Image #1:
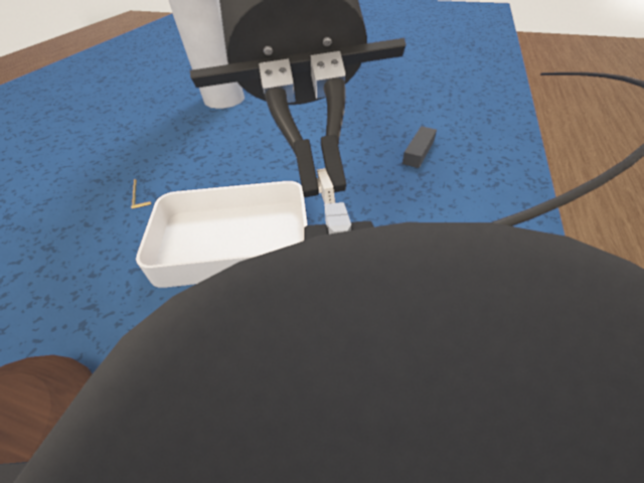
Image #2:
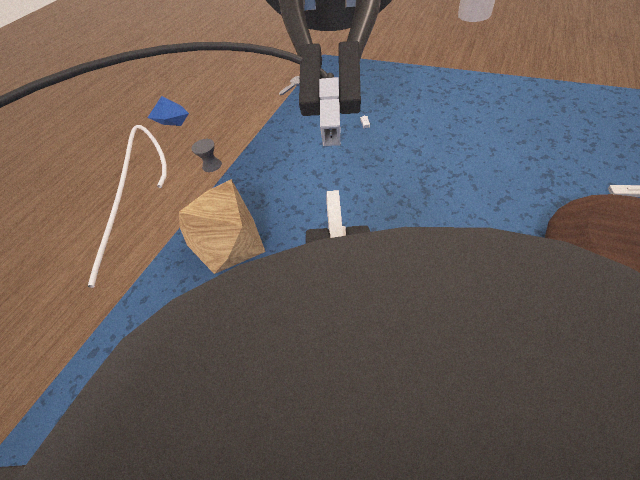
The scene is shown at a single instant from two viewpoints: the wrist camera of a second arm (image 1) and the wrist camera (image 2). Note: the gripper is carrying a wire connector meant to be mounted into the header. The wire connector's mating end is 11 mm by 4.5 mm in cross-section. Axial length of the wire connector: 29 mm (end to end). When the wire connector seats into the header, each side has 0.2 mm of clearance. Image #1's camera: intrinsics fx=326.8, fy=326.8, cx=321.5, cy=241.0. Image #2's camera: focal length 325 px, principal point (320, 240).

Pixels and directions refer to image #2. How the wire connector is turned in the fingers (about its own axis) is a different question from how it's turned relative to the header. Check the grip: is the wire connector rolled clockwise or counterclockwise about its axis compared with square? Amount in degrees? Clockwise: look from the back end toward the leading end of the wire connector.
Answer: 0 degrees
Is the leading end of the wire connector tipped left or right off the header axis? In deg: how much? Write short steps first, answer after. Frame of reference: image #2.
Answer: Leading end at (332, 196)
10 mm back along its center line: (334, 220)
If it were straight, that would be at (332, 221)
The difference has a component of 1.5 px right
At about 2.63 px/mm, that's 1.5 / 2.63 = 0.6 mm
Its back end leans asin(0.6 / 10) = 3° that way, so its leading end points left
So: 3 degrees left
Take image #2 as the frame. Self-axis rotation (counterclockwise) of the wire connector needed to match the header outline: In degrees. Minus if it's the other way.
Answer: 4
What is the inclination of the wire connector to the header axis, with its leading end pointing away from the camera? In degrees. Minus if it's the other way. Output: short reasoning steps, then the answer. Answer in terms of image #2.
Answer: If it were straight, the wire connector would be seen about 67° from end-on
It's seen about 65° from end-on
Its back end leans 67 - 65 = 2° toward the camera, so its leading end points away from the camera
So: 2
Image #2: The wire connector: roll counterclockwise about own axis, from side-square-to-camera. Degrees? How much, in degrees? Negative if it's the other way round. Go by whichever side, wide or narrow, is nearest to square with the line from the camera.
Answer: -3
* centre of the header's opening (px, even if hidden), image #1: (334, 219)
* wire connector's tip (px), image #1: (329, 198)
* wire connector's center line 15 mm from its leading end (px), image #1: (325, 187)
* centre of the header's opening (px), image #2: (330, 136)
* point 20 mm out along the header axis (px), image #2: (332, 181)
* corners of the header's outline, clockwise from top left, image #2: (323, 129), (336, 128), (337, 144), (325, 144)
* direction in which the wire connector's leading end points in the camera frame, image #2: [-0.07, -0.95, 0.31]
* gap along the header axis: 26.5 mm
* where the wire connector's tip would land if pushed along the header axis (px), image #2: (331, 136)
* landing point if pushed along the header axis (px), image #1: (334, 218)
